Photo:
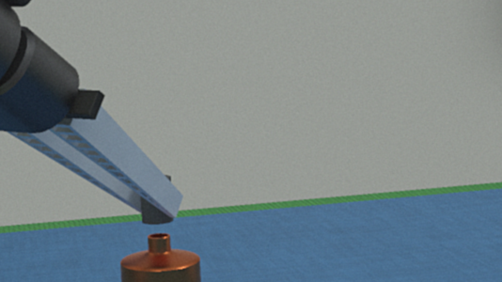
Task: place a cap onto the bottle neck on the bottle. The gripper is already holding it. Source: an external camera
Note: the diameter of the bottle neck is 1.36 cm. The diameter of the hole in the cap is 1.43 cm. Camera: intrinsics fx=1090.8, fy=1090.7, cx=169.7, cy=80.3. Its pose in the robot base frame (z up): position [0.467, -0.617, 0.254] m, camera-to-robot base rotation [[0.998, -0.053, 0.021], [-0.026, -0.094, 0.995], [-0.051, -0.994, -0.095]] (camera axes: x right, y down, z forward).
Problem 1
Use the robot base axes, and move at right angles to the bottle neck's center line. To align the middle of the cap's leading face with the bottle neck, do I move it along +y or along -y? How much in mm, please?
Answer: Hard to tell from this view: probably between 3 mm -y and 8 mm +y. A closer look or another angle would help.

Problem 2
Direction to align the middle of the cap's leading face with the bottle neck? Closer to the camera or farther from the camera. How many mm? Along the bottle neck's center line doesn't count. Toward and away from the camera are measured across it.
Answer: Can't tell exactly from this view: probably between 7 mm closer and 4 mm farther. A closer look or another angle would help.

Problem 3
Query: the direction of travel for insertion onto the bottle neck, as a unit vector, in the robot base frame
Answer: [0.00, 0.00, -1.00]

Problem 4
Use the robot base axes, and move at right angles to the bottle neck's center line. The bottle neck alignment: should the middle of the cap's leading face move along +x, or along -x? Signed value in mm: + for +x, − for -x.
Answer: 0

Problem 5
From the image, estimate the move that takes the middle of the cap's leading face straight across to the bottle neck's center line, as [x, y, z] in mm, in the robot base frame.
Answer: [0.2, 0.2, 0.0]

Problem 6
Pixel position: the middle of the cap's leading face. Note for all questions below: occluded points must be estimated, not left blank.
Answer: (157, 221)

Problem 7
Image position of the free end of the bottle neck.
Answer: (158, 235)

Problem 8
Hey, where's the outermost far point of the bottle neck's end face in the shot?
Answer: (158, 232)

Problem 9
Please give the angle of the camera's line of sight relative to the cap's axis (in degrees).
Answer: 77

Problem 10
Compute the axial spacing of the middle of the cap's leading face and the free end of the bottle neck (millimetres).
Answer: 9

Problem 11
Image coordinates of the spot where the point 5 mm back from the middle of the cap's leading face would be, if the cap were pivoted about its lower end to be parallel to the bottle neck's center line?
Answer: (157, 212)

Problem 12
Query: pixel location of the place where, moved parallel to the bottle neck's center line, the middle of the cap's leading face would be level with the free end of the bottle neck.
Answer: (158, 235)
